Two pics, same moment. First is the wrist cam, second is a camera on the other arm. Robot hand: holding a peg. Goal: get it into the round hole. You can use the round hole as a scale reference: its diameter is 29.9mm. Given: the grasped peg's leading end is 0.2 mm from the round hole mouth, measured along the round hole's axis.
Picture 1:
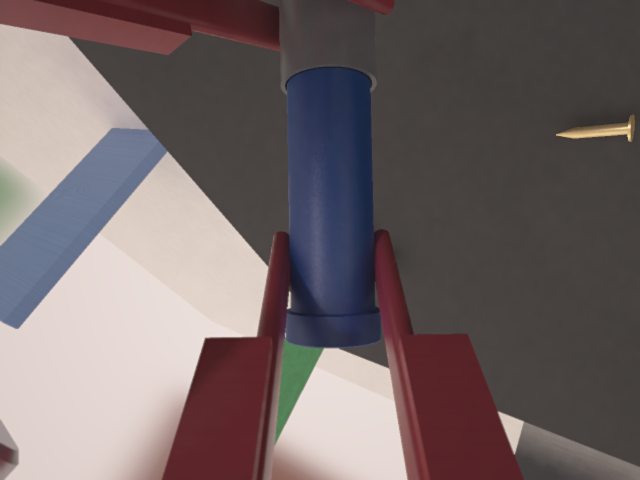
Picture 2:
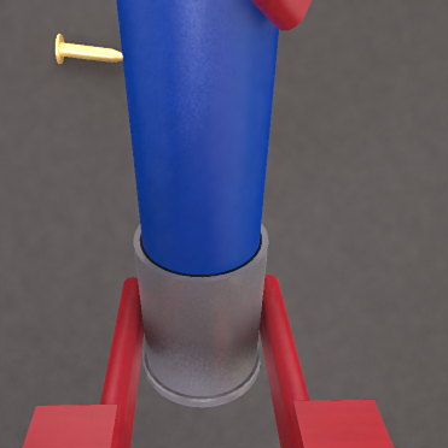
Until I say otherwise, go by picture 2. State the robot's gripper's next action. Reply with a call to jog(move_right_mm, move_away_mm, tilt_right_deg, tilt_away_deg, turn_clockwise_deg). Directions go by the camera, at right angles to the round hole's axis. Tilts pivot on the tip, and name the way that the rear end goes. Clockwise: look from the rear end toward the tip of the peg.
jog(0.0, 0.0, 0, 0, 0)

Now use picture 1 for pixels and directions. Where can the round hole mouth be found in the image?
(328, 86)

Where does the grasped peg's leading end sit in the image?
(328, 86)

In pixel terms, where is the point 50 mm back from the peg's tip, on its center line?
(331, 232)

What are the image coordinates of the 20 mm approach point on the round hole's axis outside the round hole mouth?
(329, 144)

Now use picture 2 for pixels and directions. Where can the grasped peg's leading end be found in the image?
(200, 236)

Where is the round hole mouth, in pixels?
(200, 237)

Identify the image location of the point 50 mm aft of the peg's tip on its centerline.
(199, 7)

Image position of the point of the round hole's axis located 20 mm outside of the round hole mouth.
(200, 162)

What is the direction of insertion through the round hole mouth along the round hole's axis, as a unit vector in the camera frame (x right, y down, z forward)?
[0.01, 0.73, 0.69]

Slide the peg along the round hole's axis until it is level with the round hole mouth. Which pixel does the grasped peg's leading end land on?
(200, 237)

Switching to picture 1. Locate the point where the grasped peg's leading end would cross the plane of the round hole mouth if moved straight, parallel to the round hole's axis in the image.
(328, 86)
